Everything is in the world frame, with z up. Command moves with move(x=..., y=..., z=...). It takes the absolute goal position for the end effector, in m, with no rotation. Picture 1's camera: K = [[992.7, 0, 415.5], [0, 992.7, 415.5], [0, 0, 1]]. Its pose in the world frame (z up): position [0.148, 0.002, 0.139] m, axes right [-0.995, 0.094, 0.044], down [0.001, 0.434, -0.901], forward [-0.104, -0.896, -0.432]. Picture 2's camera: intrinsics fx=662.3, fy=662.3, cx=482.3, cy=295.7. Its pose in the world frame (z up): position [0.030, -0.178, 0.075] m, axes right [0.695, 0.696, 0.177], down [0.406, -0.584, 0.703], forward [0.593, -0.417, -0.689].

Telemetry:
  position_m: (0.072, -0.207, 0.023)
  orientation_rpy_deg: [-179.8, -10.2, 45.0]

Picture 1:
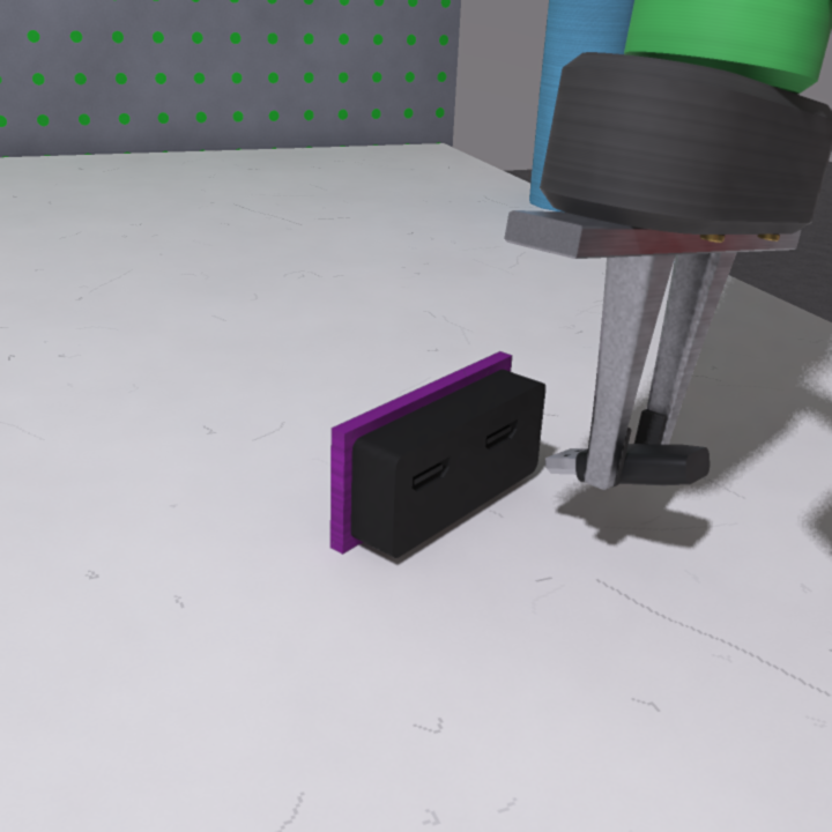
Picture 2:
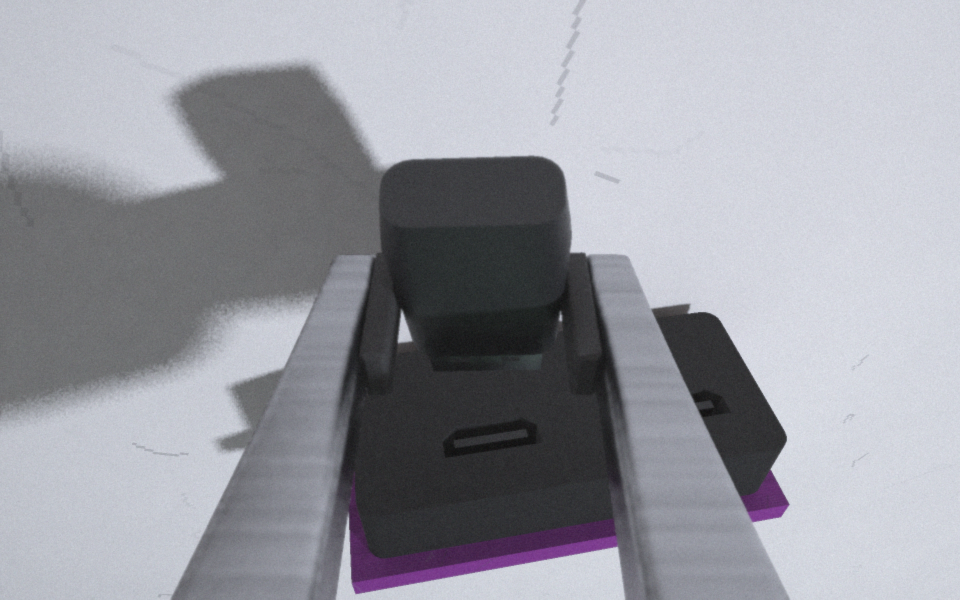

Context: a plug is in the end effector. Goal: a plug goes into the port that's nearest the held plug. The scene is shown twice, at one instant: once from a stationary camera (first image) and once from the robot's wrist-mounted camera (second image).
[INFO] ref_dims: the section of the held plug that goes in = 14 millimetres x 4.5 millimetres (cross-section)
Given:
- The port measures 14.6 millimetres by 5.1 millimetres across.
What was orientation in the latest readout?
[-179.8, -10.2, 45.0]
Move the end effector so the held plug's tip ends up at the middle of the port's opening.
move(x=0.085, y=-0.219, z=0.024)
